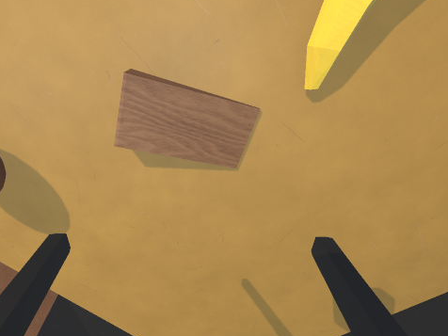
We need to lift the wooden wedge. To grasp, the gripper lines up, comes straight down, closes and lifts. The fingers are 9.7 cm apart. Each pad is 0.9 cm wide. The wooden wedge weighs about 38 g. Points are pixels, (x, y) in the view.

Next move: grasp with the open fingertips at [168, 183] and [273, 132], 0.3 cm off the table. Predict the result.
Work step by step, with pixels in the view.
Way in: clear.
The fingers overlap it by 0.5 cm from their tips.
They meet a corner or a slope.
That's too steep for friction to hold.
Answer: It slips out of the fingers as they lift.
